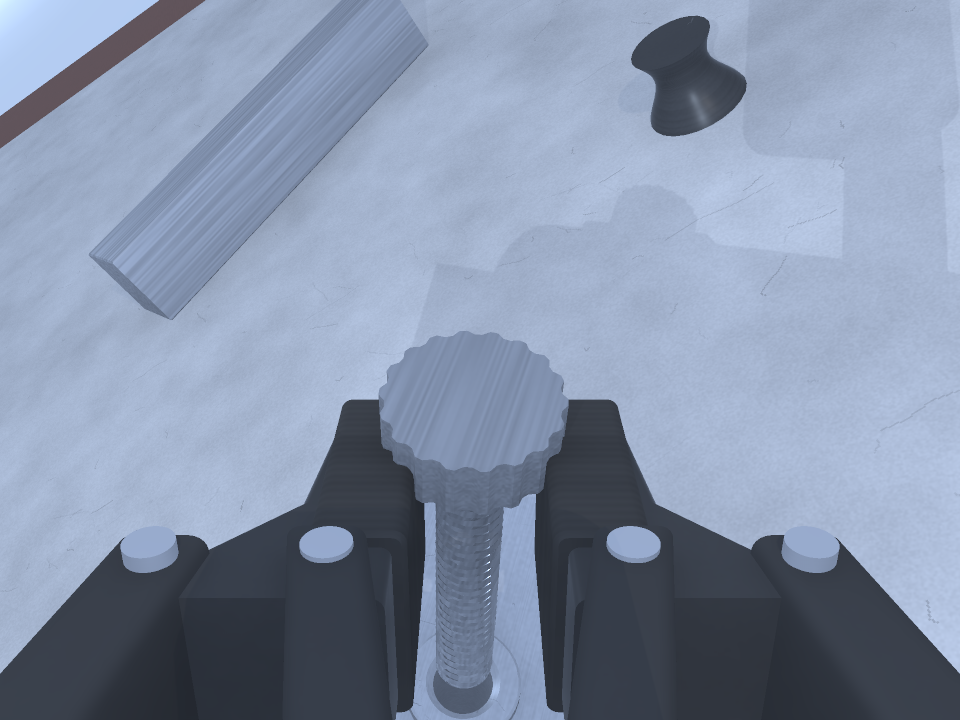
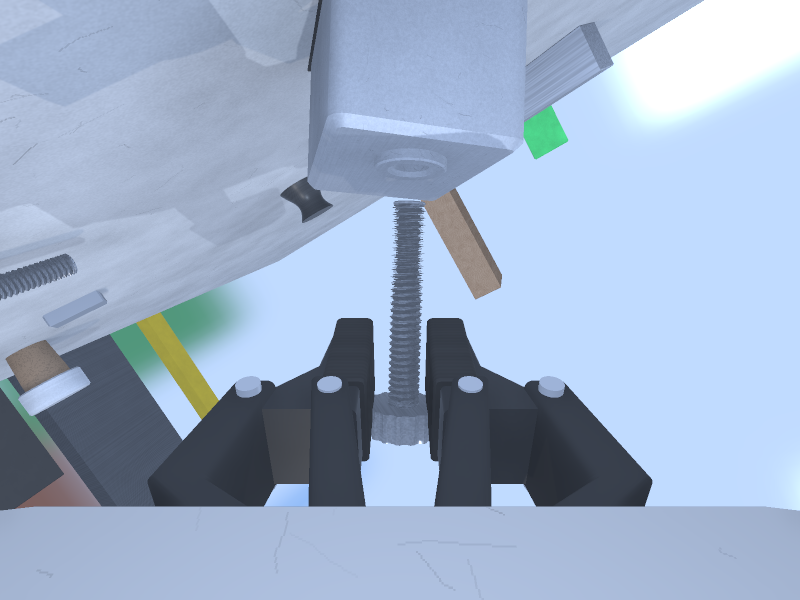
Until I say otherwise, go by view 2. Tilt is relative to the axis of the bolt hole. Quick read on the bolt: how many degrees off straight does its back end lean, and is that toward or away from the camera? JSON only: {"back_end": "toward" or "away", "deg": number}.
{"back_end": "away", "deg": 7}
